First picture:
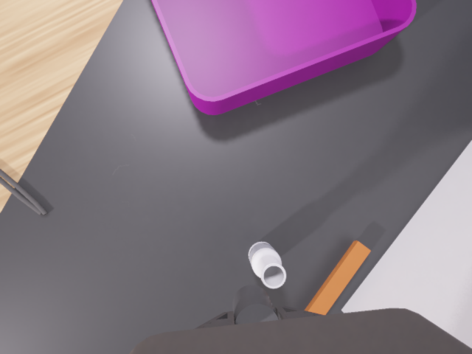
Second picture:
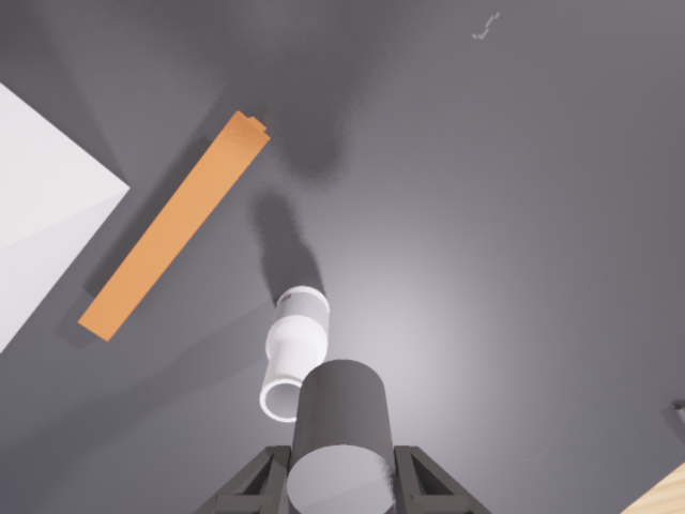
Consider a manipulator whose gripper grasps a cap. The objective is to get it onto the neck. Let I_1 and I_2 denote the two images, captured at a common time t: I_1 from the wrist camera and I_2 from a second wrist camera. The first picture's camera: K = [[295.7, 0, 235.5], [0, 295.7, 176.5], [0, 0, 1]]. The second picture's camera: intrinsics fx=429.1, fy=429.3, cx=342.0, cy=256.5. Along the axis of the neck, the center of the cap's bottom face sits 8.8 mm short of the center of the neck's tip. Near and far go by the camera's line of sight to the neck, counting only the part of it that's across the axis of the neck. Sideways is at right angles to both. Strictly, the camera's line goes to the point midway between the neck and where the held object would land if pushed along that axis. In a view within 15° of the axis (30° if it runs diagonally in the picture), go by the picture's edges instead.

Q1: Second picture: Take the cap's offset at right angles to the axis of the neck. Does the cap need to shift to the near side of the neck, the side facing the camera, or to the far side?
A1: far

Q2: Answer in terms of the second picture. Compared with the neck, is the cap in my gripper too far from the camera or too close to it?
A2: It's too close to the camera.

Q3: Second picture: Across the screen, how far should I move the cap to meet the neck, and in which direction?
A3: 12.4 mm to the left
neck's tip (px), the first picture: (273, 276)
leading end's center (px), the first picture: (251, 303)
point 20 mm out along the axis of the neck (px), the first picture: (281, 290)
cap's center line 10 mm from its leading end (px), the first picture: (253, 312)
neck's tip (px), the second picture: (286, 401)
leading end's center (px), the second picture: (342, 394)
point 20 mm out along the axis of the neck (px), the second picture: (274, 470)
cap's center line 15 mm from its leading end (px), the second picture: (342, 449)
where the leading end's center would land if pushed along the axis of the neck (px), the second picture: (342, 369)
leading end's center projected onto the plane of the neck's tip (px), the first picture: (249, 296)

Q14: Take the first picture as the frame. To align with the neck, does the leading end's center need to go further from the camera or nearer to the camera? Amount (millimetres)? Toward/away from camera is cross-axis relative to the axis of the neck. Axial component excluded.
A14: nearer, 5.0 mm
